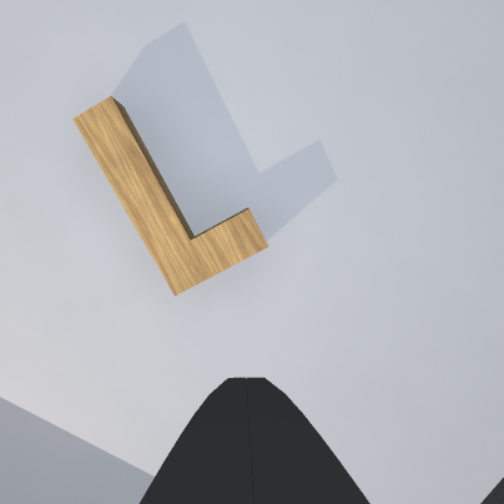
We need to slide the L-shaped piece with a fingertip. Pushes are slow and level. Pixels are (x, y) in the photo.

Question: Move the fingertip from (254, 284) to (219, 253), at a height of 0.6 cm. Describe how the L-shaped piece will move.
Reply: It slides along with almost no turn.
